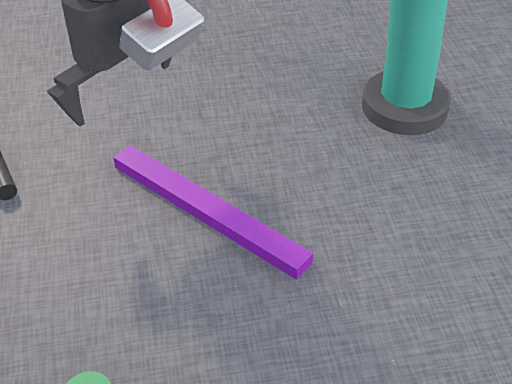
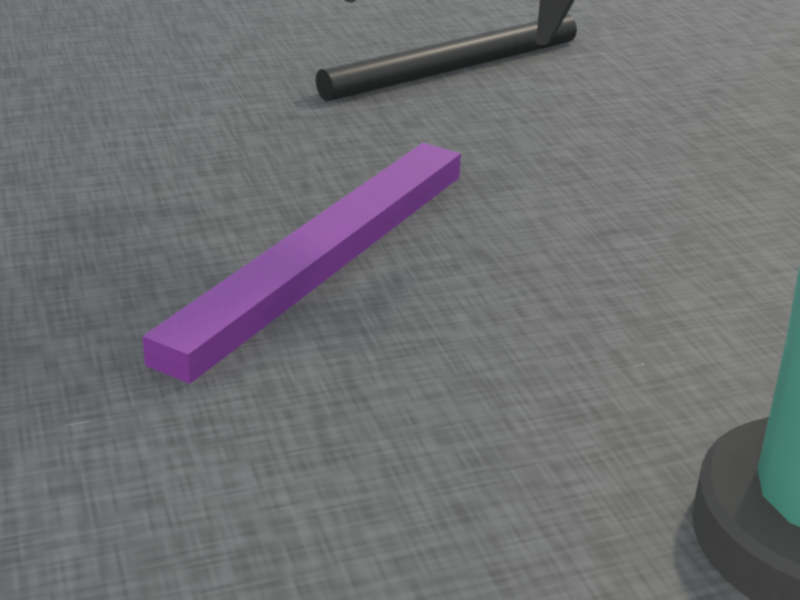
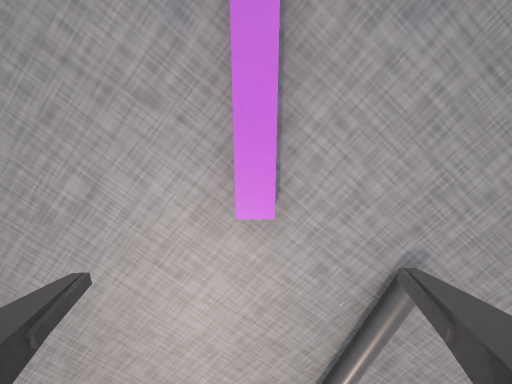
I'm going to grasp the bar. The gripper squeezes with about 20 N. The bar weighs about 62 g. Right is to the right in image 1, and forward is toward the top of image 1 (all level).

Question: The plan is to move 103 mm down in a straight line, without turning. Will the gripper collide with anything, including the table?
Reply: Yes.
